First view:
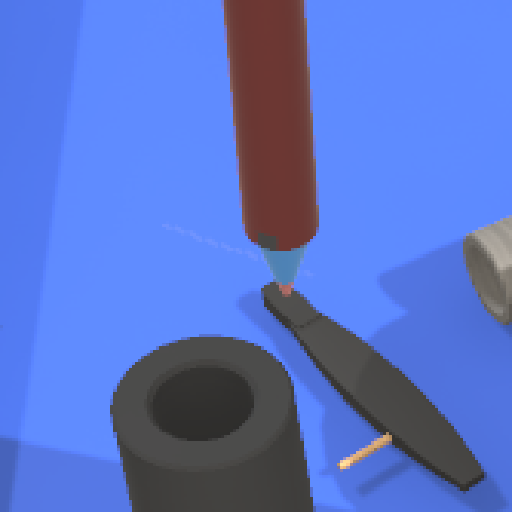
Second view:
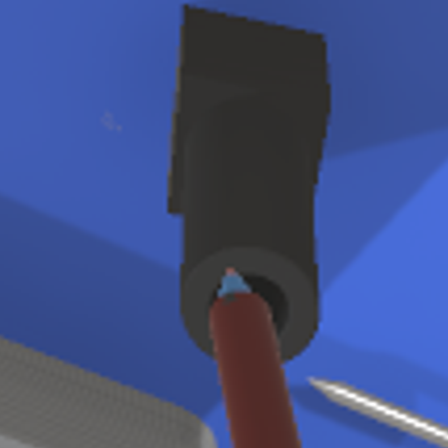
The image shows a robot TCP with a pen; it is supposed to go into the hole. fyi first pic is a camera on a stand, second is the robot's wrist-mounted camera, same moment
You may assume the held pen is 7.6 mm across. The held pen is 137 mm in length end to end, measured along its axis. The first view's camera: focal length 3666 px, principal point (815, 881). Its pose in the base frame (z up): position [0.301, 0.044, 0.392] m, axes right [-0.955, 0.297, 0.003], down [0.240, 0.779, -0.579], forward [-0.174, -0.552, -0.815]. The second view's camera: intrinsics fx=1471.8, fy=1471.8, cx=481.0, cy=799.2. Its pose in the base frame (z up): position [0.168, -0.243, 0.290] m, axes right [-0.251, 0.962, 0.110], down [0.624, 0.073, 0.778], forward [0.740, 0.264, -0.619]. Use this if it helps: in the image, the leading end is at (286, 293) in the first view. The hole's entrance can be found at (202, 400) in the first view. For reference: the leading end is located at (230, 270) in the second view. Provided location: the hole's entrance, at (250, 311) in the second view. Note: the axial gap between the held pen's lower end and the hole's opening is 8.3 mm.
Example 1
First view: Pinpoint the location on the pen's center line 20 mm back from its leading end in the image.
(276, 162)
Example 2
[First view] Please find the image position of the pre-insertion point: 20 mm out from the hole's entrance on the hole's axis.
(175, 262)
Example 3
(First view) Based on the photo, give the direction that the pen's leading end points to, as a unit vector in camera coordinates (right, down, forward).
[-0.07, 0.51, 0.86]
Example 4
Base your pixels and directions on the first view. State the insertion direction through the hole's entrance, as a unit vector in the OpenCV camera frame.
[0.00, 0.58, 0.82]
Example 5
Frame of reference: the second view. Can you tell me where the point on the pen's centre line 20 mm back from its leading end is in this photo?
(248, 359)
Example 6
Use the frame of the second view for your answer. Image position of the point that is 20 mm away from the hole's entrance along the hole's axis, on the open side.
(252, 400)
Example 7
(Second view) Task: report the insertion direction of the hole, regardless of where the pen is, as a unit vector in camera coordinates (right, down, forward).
[-0.11, -0.78, 0.62]
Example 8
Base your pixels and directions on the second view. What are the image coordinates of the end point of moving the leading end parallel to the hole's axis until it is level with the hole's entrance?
(229, 235)
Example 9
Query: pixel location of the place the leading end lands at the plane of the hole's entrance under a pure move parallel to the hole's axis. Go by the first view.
(295, 349)
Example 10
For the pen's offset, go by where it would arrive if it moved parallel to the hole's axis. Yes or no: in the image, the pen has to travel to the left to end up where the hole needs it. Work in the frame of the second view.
No
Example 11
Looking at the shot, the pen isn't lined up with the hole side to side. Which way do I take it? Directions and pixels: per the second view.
Right
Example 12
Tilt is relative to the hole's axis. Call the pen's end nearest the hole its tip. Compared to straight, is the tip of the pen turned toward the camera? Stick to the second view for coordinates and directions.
No
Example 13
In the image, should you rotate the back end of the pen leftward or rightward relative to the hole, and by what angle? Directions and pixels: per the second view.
Leftward, 6°
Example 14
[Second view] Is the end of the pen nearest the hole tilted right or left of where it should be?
left
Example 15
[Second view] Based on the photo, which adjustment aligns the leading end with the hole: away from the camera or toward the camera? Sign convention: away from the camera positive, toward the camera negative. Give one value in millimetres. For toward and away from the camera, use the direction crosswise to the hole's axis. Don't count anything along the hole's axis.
11
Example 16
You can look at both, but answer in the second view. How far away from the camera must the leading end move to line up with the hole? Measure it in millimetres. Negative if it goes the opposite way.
11
